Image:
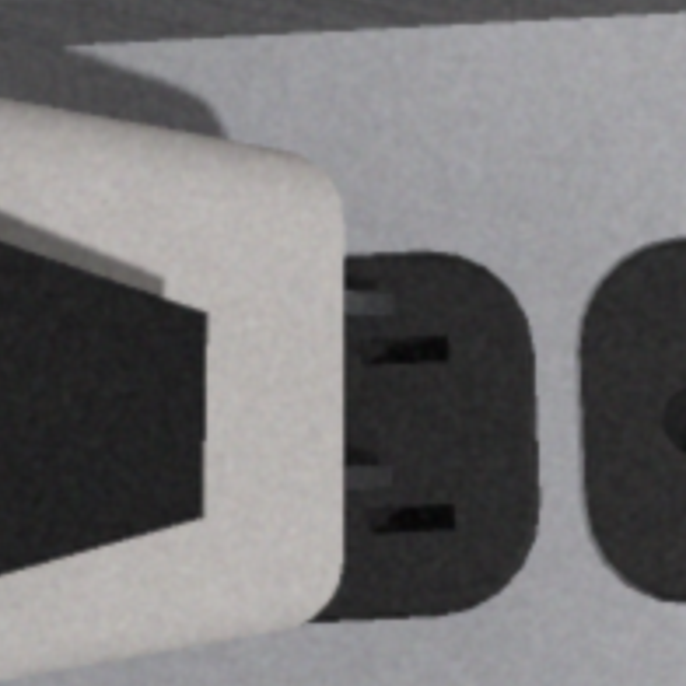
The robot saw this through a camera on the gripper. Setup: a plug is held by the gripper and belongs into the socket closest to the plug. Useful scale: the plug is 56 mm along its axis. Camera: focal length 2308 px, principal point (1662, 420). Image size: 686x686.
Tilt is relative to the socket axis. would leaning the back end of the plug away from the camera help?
yes
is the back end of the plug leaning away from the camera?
no
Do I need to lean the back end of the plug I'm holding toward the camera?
No.
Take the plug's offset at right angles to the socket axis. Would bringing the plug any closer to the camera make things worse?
No
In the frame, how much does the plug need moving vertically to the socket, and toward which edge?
3.5 mm, toward the bottom edge
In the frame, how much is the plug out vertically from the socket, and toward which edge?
3.5 mm, toward the top edge
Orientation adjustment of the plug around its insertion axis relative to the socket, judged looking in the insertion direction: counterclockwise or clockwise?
counterclockwise
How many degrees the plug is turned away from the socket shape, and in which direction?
3.5° clockwise
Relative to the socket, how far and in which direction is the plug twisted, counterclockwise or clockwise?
It's twisted 3.5° clockwise.
